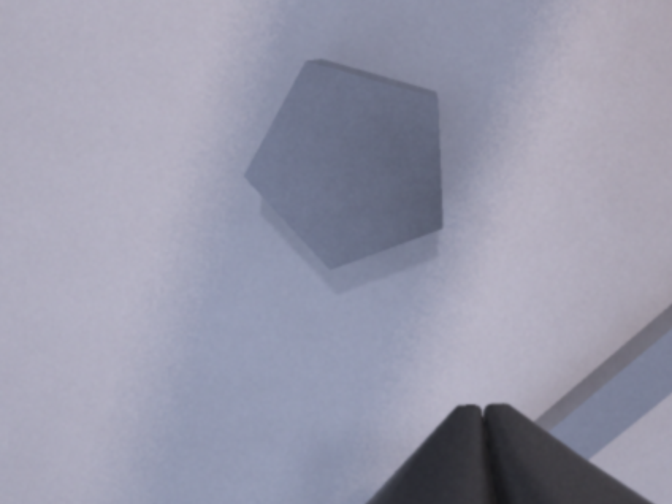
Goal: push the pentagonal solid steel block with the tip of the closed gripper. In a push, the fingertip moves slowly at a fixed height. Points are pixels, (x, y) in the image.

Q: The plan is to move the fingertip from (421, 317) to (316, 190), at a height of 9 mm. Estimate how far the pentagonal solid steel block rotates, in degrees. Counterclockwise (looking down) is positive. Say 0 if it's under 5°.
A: -29
